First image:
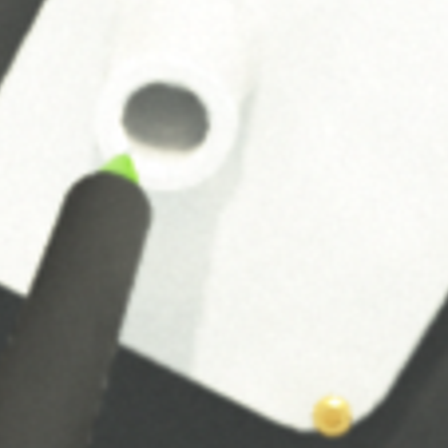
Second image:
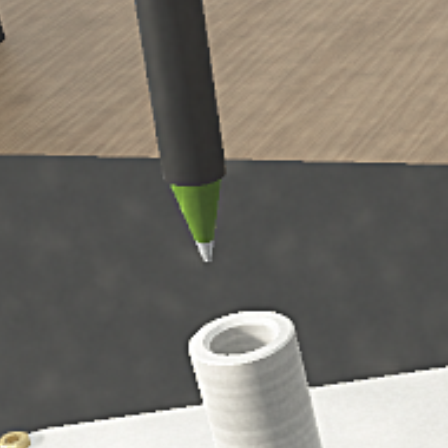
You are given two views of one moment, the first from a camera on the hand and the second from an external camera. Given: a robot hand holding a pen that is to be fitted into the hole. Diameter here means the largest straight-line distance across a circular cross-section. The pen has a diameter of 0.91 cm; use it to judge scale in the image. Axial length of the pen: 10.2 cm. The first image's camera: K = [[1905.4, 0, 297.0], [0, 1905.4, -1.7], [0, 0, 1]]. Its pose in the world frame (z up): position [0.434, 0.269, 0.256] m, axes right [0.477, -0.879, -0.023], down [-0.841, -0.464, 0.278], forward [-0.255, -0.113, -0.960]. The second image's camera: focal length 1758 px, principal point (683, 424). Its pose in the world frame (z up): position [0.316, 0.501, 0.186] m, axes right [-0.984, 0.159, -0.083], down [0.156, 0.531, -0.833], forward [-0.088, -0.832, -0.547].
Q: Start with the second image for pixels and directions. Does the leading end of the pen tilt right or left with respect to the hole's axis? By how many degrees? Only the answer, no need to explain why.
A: Left, 5°

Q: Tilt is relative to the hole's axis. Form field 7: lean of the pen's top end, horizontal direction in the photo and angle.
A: Right, 5°

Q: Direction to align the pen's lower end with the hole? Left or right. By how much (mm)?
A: Right, 2.0 mm

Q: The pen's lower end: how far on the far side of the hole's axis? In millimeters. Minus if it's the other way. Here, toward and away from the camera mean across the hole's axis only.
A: -3.2
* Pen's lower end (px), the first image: (127, 149)
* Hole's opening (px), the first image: (163, 126)
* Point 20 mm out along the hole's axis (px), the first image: (146, 192)
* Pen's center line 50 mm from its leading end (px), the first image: (39, 415)
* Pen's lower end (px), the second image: (207, 260)
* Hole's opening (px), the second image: (241, 335)
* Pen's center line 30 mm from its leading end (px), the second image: (179, 71)
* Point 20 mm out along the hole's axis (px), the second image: (212, 222)
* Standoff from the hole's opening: 15.4 mm
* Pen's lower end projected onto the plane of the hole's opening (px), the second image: (230, 348)
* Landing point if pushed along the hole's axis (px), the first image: (142, 101)
